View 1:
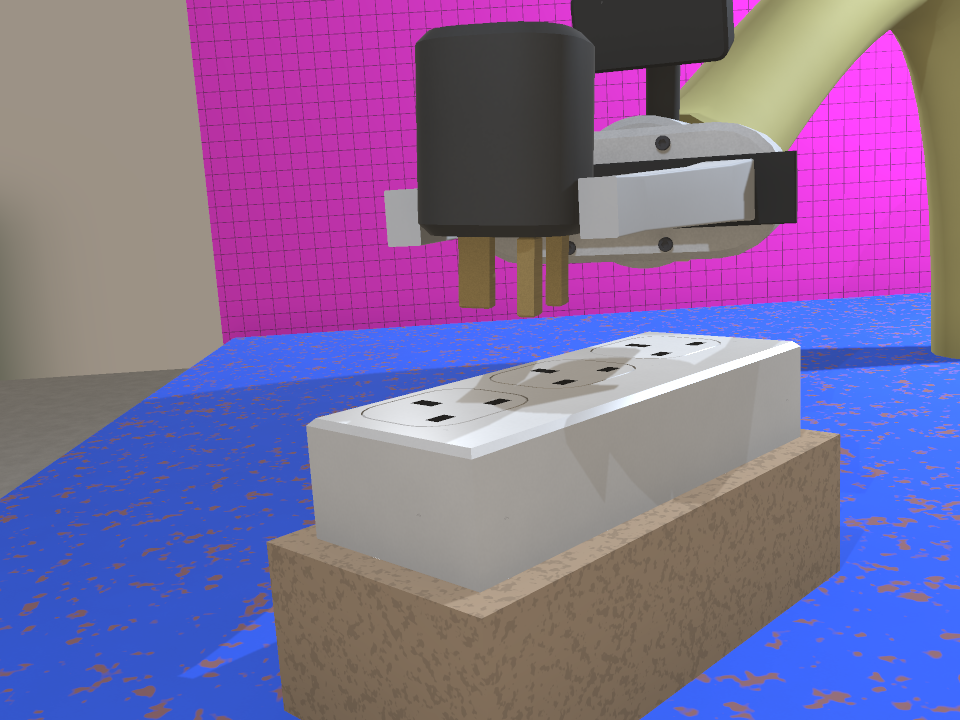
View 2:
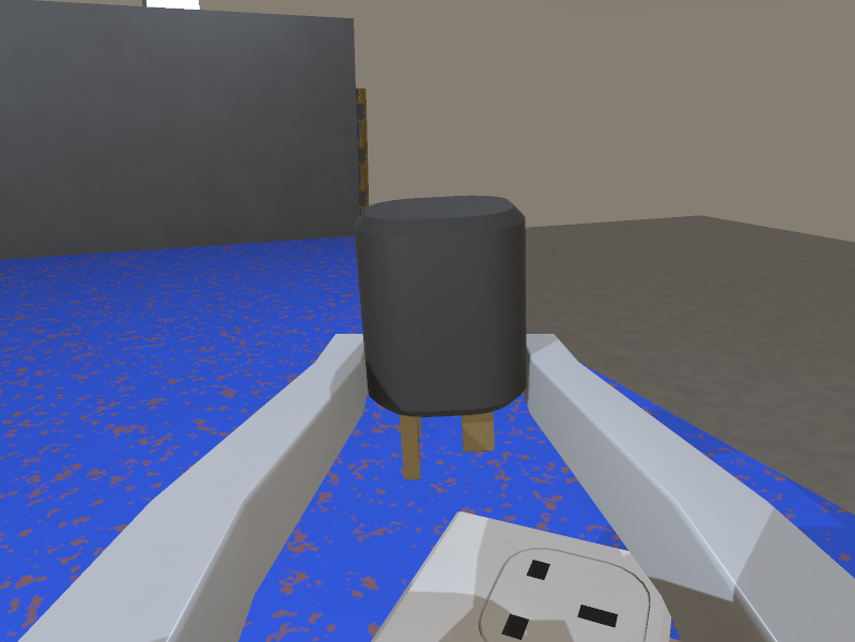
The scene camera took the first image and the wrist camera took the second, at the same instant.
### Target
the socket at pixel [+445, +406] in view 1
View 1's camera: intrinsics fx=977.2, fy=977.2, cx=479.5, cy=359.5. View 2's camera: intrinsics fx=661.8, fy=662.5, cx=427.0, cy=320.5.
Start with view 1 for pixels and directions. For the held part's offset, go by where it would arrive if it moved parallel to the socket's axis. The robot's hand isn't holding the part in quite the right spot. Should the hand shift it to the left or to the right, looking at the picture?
It should shift it to the left.
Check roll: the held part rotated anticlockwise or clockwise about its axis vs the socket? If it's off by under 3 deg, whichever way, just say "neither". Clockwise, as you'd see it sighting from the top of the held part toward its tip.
Anticlockwise
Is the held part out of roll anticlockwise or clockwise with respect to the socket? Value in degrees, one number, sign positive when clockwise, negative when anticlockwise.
-23
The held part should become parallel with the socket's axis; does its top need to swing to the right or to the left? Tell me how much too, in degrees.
3 deg left
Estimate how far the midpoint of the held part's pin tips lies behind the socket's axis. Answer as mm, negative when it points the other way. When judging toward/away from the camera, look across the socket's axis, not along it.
-31.5
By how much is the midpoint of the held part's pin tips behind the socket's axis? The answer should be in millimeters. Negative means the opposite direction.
-31.5
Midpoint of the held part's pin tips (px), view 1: [506, 308]
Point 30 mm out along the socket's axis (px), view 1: [437, 298]
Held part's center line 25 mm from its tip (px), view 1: [506, 203]
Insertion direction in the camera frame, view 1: [0.06, 0.98, 0.17]
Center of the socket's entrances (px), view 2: [566, 607]
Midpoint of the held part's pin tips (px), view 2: [449, 450]
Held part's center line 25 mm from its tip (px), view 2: [445, 360]
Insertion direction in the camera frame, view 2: [0.00, 0.96, 0.29]
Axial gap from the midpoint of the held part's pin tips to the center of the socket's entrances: 30.0 mm
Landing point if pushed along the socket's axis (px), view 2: [448, 548]
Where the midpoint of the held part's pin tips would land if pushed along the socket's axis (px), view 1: [513, 429]
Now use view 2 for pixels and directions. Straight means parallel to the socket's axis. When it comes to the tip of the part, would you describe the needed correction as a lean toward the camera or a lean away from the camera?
Toward
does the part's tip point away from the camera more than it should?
yes
